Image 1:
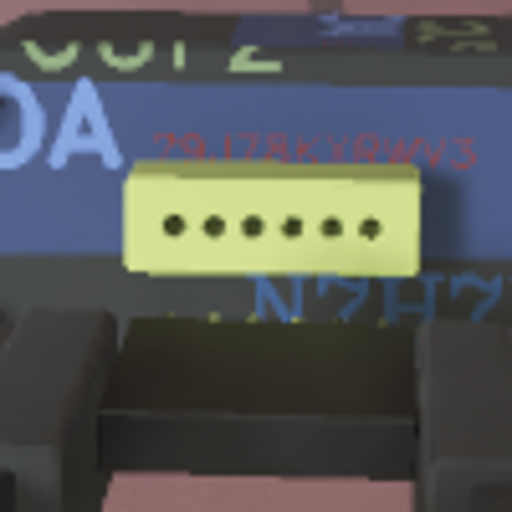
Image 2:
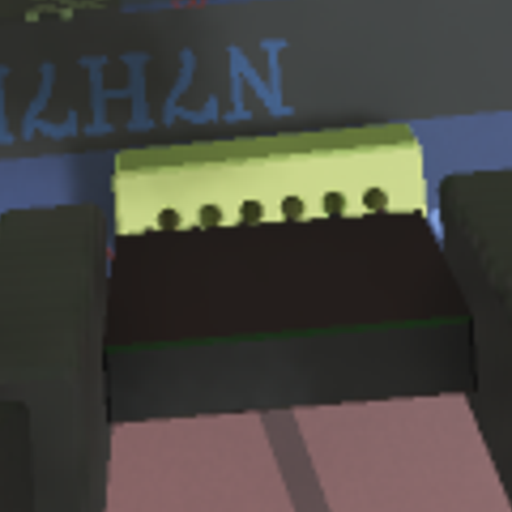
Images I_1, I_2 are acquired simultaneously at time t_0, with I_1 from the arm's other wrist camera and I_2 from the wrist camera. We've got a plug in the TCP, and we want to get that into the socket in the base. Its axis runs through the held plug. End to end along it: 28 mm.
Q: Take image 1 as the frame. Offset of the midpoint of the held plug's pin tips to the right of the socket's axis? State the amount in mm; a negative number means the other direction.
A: 2
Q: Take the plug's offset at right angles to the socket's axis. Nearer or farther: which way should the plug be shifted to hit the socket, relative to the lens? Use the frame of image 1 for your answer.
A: Nearer
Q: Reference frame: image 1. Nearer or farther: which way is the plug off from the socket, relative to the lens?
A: Farther
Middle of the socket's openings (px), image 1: (273,228)
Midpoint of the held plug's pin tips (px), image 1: (275,324)
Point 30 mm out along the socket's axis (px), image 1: (255,327)
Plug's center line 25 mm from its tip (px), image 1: (259,429)
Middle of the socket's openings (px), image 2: (271,210)
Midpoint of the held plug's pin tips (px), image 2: (266,226)
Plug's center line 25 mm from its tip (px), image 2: (287,350)
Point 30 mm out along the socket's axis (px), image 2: (295,339)
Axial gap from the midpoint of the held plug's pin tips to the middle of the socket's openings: 17 mm
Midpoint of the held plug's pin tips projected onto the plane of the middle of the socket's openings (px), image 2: (256,166)
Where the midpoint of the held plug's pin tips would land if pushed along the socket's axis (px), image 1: (284,268)
